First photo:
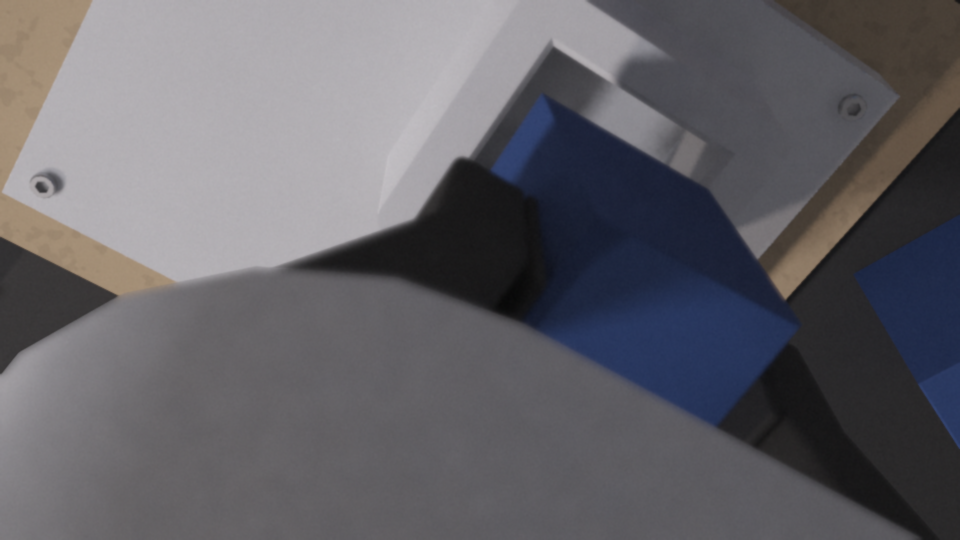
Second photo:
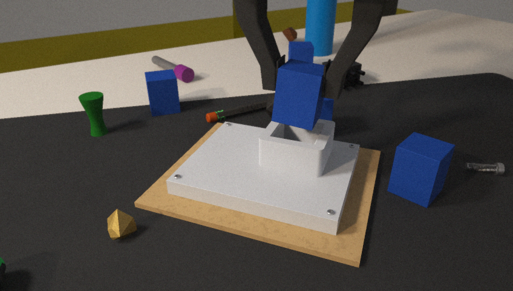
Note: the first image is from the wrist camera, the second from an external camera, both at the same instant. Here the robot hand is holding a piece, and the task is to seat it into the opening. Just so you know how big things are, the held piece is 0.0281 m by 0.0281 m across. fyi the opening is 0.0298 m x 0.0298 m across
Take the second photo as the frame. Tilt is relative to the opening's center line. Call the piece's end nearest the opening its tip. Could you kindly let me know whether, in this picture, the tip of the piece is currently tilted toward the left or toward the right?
The tip is tilted toward the left.
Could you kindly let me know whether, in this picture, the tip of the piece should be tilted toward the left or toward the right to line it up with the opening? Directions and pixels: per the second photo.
The tip should be tilted toward the right.
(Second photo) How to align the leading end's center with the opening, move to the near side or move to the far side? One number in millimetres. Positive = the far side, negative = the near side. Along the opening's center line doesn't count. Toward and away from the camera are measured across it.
2
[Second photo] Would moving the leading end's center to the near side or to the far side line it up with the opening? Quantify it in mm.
2 mm to the far side
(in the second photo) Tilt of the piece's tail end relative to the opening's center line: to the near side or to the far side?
Far side
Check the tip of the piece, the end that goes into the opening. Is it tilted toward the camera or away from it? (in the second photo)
Toward the camera
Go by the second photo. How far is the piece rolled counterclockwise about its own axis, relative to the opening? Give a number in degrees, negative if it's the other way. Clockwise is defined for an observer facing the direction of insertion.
0
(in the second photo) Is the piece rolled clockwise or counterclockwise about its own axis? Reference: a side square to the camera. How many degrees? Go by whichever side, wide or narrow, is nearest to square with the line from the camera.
11 deg clockwise
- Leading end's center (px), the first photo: (569, 223)
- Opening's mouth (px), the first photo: (580, 184)
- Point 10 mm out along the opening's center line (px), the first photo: (585, 215)
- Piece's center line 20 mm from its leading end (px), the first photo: (597, 294)
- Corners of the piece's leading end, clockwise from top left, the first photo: (541, 91), (708, 188), (593, 339), (431, 258)
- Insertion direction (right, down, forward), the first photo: [0.00, -0.49, 0.87]
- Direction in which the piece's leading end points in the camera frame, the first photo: [-0.11, -0.48, 0.87]
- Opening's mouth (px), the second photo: (298, 129)
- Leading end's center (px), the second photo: (296, 118)
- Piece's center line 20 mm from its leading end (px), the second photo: (301, 91)
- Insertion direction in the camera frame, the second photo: [0.00, 0.87, 0.50]
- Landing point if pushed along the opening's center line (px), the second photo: (295, 131)
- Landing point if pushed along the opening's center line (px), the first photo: (564, 193)
